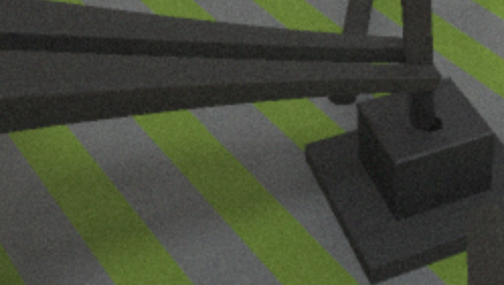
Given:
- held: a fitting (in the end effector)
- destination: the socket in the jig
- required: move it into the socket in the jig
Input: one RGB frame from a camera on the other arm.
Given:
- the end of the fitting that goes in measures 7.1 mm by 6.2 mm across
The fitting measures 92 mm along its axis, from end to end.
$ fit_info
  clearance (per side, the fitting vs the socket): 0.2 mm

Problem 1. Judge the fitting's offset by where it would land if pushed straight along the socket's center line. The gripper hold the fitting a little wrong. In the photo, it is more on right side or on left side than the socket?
Left side
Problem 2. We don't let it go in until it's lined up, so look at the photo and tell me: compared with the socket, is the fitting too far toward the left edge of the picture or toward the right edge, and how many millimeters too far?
Toward the left edge, 2.2 mm
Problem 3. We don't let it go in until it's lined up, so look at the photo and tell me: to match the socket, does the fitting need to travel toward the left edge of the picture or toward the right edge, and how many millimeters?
Toward the right edge, 2.2 mm
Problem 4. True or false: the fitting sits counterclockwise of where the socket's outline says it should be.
True.
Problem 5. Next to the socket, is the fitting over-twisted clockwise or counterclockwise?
counterclockwise
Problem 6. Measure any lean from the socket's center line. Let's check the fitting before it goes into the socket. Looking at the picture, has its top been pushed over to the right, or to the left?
Left
